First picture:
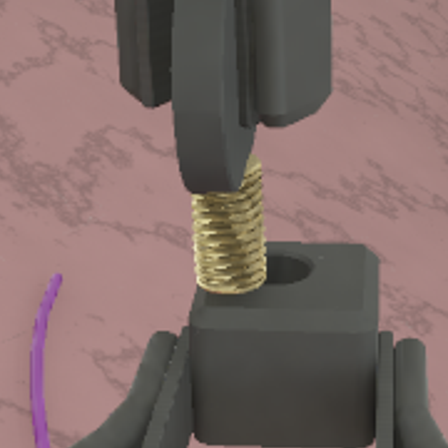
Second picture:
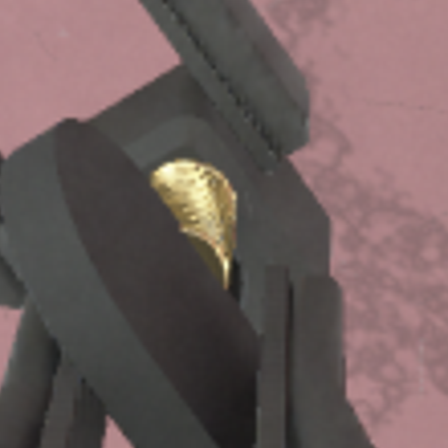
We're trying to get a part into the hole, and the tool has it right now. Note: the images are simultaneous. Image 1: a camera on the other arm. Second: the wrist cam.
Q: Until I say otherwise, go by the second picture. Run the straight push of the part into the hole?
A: Not yet. Move the part 1.6 mm to the right and 7.4 mm away from the viewer. Then push it straight in.
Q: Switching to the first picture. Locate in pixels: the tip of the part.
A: [231, 280]
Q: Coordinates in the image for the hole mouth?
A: [273, 267]
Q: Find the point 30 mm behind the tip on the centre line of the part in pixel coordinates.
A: [218, 16]
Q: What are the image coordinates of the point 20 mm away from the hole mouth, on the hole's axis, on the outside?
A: [271, 102]
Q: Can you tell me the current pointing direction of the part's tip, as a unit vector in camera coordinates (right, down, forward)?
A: [0.01, 0.89, 0.45]
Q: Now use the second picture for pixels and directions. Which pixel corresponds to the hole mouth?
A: [190, 285]
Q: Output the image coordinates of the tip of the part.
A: [187, 204]
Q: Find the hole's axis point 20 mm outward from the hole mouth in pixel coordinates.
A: [167, 398]
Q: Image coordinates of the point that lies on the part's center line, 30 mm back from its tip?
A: [163, 373]
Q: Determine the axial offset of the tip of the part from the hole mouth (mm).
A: 1.3 mm
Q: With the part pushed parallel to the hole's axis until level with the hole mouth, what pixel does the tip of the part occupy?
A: [188, 198]
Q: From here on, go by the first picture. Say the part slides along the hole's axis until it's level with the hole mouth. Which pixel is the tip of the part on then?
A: [231, 290]
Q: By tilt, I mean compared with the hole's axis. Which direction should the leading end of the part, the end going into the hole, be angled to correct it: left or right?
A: left
